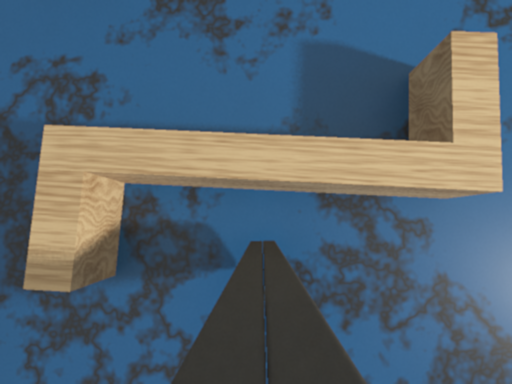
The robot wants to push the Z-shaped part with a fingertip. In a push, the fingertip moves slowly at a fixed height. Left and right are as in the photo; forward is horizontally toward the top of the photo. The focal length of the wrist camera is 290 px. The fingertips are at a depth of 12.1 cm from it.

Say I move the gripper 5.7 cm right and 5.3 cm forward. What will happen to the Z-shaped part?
It slides, and turns counterclockwise by about 15° (seen from above).

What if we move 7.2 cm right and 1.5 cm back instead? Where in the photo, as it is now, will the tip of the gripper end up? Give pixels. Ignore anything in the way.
[439, 297]

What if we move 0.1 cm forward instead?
[263, 256]

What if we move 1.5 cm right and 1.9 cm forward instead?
[299, 212]
